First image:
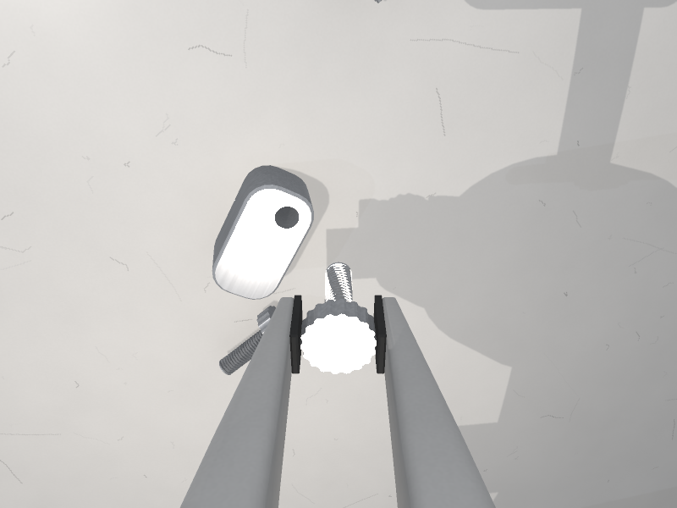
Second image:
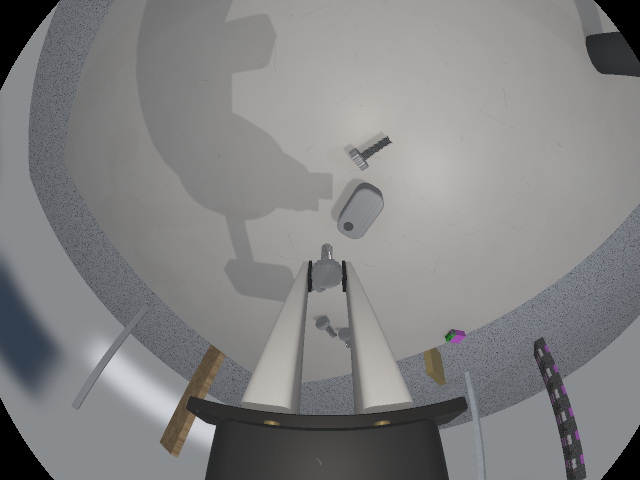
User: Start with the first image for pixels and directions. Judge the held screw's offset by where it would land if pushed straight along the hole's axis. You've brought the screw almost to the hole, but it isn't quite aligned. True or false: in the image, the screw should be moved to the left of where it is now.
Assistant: True

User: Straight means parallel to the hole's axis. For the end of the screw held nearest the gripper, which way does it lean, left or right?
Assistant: left

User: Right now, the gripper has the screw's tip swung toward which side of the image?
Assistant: Right

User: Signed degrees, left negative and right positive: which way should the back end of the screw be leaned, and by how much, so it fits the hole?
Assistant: +9°

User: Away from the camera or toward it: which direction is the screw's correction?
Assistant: Toward the camera.

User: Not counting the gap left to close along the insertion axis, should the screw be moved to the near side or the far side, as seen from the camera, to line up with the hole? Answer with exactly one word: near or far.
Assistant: near
